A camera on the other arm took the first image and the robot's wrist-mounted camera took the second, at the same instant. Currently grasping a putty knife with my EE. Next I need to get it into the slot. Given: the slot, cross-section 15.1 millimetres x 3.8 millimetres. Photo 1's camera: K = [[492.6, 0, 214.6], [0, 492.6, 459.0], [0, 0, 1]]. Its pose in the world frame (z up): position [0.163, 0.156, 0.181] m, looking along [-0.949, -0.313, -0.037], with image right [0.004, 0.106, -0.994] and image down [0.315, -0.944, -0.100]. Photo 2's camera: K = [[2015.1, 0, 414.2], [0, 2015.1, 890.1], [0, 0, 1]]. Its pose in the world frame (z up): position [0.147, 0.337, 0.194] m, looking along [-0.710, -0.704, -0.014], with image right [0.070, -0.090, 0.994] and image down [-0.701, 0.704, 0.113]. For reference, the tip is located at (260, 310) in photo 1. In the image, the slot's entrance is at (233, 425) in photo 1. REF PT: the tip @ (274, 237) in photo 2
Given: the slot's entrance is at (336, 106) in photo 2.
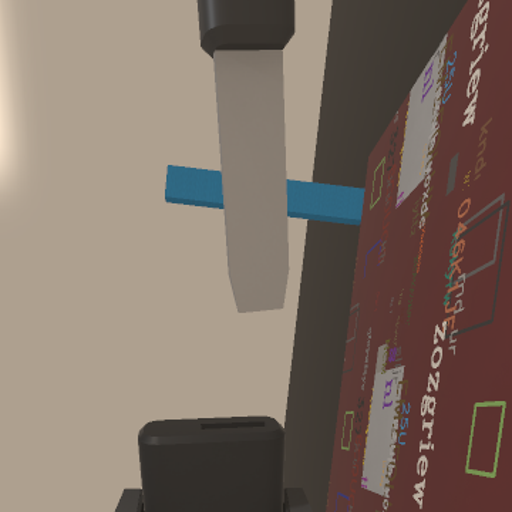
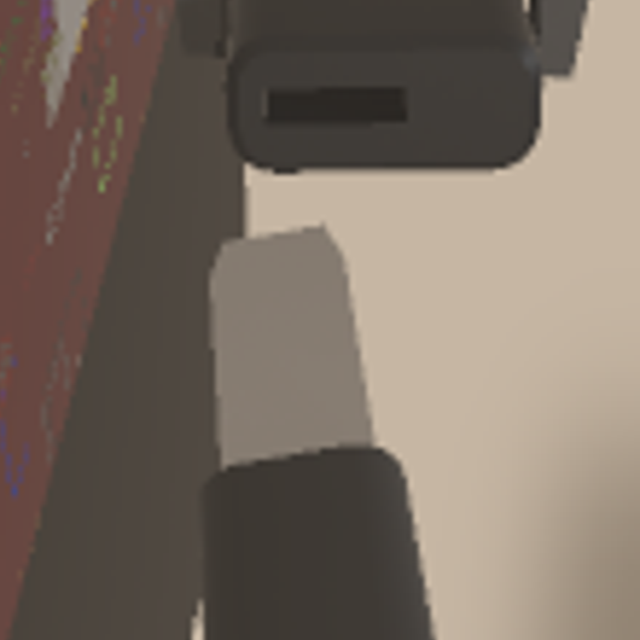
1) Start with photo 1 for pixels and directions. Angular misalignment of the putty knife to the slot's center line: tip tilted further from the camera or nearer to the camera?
nearer
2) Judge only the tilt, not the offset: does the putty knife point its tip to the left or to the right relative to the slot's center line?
right
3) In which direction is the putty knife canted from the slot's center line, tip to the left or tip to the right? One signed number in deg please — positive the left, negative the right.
-4
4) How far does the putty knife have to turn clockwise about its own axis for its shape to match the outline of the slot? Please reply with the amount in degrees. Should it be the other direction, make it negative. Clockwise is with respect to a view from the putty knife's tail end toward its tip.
8
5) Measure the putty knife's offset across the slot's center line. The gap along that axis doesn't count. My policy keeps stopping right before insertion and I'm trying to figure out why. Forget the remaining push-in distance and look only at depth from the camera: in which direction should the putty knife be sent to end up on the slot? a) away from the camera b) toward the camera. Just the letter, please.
b
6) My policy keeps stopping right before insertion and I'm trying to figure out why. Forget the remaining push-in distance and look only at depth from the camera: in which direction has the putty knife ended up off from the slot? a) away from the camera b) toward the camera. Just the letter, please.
a
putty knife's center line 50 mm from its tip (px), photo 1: (246, 29)
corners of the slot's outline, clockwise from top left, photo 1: (200, 424), (264, 421), (267, 426), (201, 429)
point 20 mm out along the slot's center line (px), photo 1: (232, 337)
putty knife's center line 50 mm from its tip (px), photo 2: (306, 523)
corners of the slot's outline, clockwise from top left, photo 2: (264, 89), (407, 87), (407, 123), (265, 125)
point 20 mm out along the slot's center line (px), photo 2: (339, 181)
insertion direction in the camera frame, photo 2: [-0.04, -0.66, 0.75]
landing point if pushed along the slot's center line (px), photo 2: (276, 140)
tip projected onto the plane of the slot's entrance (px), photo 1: (259, 419)
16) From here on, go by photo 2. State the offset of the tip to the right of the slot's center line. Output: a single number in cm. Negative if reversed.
-0.65
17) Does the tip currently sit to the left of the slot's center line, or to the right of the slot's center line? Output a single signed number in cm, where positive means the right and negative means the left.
-0.65
